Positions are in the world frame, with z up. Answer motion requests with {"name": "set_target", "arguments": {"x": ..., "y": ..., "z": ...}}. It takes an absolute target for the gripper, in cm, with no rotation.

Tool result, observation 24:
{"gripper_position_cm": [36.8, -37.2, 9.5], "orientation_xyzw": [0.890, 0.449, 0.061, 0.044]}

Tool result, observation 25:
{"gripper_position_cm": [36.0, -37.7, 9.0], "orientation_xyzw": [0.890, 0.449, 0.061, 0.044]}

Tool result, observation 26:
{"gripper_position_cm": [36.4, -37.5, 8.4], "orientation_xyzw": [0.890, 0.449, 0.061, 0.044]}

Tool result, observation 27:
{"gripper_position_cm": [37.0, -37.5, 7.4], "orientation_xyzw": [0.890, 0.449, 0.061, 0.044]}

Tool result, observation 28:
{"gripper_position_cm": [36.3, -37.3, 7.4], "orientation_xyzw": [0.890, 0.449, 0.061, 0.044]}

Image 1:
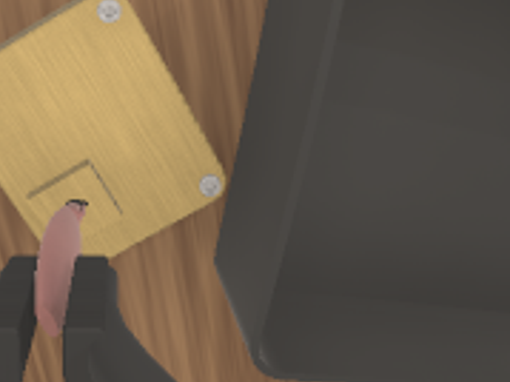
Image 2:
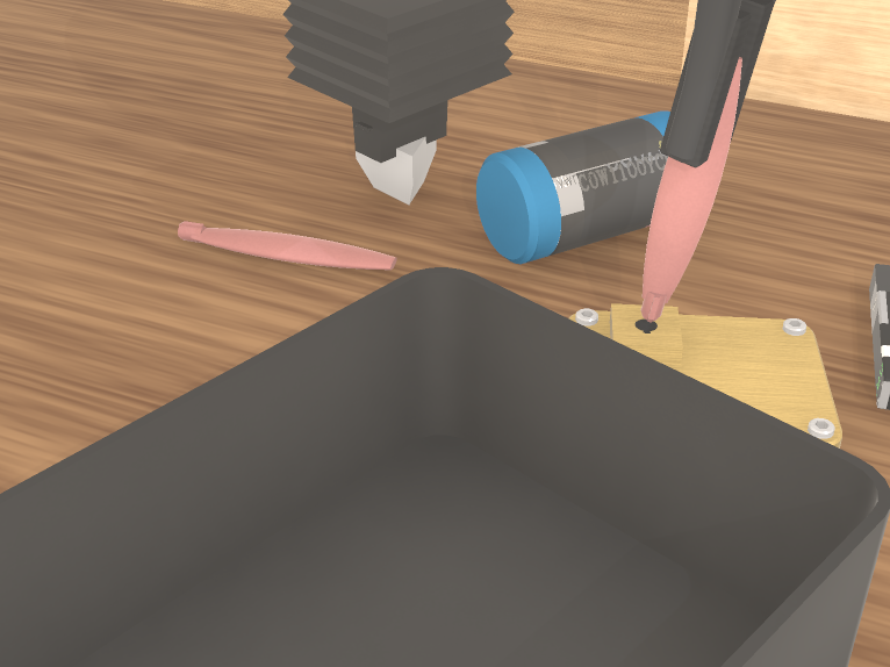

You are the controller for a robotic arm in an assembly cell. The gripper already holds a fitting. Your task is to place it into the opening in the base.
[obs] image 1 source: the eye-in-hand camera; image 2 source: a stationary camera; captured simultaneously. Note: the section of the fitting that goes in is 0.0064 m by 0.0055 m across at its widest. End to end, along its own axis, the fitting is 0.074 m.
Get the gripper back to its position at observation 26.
{"name": "set_target", "arguments": {"x": 36.4, "y": -37.5, "z": 8.4}}

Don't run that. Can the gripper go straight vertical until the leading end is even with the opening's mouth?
{"name": "set_target", "arguments": {"x": 36.3, "y": -37.3, "z": 7.1}}
